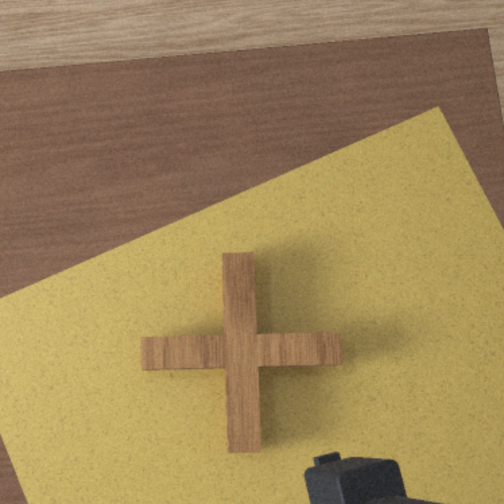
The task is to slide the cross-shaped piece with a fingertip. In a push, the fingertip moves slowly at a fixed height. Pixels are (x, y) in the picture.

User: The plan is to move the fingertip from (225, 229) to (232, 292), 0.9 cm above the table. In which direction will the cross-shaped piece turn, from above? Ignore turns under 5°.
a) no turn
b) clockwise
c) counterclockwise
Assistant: a
